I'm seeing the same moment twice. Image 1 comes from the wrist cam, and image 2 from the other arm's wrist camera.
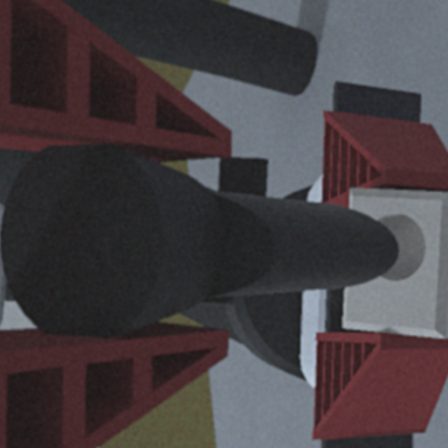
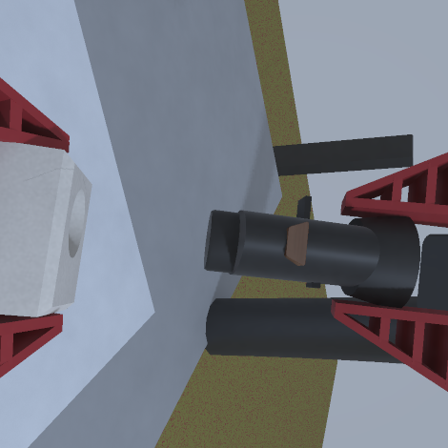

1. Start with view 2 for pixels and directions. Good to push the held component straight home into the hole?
Not yet. Shift the held component 3.8 mm closer to the camera. Then slide it straight in.
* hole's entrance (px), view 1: (395, 247)
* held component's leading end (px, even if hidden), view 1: (331, 245)
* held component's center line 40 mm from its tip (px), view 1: (135, 241)
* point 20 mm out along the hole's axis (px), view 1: (338, 245)
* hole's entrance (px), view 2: (77, 223)
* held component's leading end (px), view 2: (207, 239)
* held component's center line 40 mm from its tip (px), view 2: (368, 258)
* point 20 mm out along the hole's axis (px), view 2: (174, 235)
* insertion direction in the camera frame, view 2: [-0.96, -0.12, -0.24]
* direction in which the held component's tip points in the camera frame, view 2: [-0.96, -0.12, -0.24]
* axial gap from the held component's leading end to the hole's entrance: 27.5 mm
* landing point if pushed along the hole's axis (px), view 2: (80, 224)
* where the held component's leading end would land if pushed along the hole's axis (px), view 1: (411, 247)
